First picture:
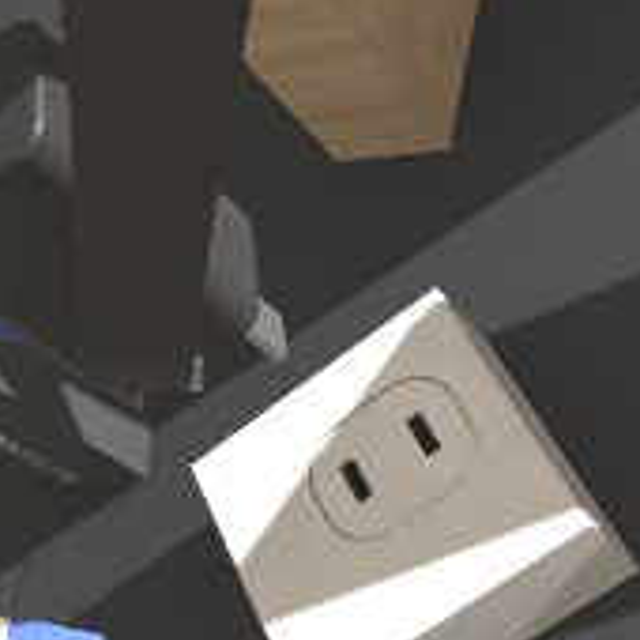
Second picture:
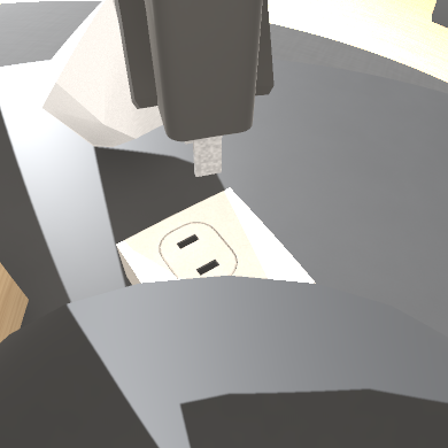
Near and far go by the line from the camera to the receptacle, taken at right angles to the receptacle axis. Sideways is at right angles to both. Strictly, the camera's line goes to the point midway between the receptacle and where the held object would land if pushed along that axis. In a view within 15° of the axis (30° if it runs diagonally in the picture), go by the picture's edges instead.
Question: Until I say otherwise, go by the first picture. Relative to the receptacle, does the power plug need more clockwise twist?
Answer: No.

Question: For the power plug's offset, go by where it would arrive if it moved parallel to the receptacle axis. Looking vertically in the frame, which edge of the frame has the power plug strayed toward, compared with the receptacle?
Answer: The bottom edge
